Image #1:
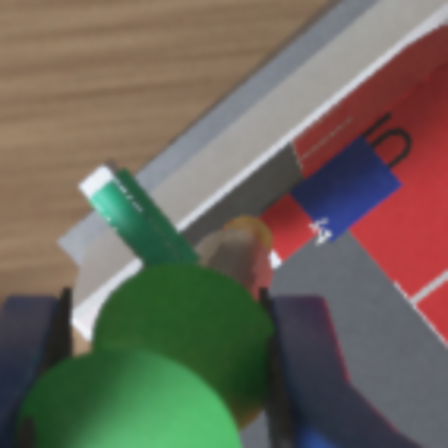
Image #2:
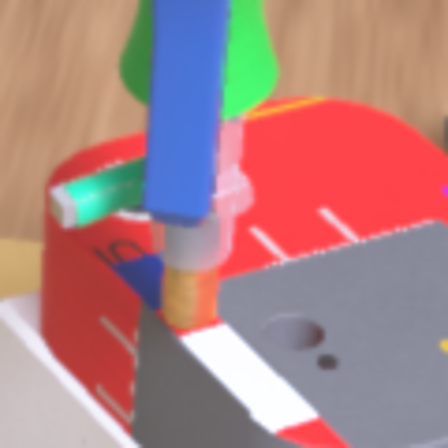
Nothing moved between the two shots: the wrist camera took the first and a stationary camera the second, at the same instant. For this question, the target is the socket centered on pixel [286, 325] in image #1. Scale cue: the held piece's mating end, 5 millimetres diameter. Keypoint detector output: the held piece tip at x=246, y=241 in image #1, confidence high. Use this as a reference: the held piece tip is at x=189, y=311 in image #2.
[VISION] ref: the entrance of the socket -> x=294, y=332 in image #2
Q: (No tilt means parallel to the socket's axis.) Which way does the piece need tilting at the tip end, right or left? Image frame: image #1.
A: Left
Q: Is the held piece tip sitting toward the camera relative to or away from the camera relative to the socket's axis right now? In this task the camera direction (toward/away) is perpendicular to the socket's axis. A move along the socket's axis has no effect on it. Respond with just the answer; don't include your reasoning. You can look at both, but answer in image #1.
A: toward
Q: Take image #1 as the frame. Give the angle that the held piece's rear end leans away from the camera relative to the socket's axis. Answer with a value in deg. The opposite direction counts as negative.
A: -3
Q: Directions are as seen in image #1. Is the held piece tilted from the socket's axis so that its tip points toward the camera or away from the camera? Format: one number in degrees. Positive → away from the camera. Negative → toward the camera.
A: 3
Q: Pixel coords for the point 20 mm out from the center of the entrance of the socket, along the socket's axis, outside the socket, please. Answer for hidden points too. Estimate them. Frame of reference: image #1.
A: x=303, y=410
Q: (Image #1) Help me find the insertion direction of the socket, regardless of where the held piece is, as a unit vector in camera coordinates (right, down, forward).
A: [0.01, -0.31, 0.95]
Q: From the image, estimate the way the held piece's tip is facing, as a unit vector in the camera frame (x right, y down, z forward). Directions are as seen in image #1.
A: [0.20, -0.30, 0.93]
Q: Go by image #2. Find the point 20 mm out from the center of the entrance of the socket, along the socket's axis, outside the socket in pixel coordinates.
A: x=313, y=150
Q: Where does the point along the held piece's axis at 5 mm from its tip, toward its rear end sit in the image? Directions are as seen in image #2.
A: x=190, y=272
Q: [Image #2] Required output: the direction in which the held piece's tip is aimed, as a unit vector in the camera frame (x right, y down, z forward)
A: [-0.07, 0.67, 0.74]
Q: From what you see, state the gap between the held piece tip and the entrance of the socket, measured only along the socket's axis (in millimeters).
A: 3 mm
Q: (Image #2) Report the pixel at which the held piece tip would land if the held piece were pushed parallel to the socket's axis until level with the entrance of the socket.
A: x=187, y=340
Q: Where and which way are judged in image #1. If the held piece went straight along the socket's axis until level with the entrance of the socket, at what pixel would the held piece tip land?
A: x=245, y=231
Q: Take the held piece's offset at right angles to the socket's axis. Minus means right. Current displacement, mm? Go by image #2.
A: 10 mm
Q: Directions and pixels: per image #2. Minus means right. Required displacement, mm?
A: -10 mm
